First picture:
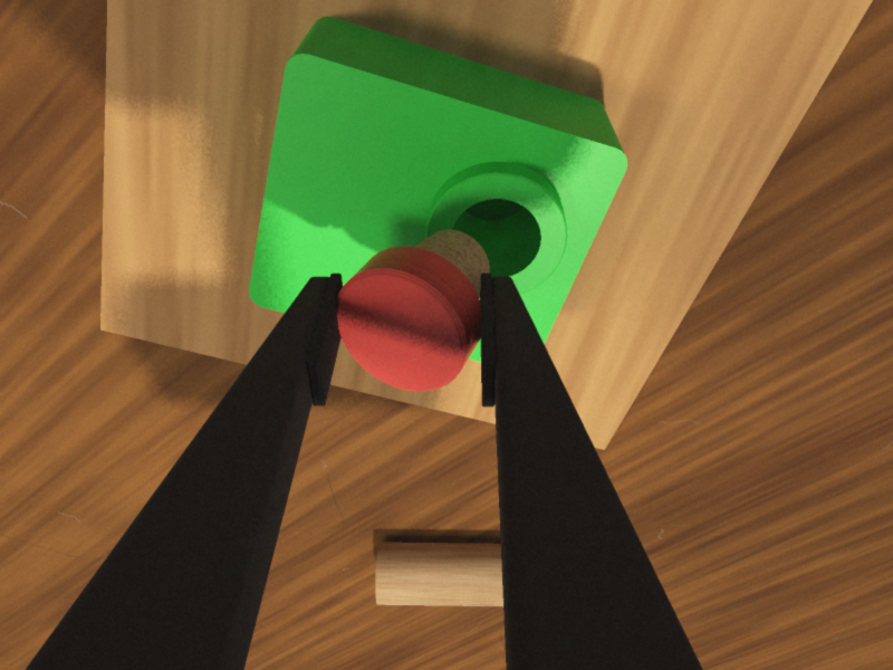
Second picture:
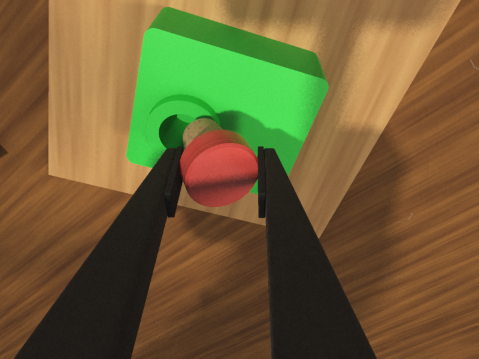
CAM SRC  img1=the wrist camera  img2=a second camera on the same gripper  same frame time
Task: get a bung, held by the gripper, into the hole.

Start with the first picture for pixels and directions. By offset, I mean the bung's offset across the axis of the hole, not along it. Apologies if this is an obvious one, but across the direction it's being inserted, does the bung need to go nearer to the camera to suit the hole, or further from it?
nearer
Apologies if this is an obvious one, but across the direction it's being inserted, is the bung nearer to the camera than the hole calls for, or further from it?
further
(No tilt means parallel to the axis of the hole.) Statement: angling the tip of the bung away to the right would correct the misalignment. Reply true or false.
false
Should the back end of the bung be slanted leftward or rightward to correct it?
It should be slanted rightward.
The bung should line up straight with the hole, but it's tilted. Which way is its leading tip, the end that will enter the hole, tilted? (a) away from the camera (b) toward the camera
a
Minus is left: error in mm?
-9.0 mm
